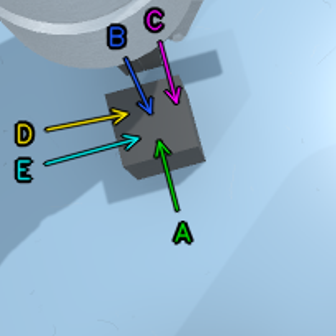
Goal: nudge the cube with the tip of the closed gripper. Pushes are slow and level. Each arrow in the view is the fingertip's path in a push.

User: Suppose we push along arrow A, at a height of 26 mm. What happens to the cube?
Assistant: It slides along with almost no turn.

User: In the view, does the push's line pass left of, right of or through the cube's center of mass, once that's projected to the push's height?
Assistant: Through it

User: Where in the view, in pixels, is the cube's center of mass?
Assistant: [157, 129]

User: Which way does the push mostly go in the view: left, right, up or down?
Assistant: up

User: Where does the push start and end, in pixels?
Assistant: From [177, 210] to [159, 142]
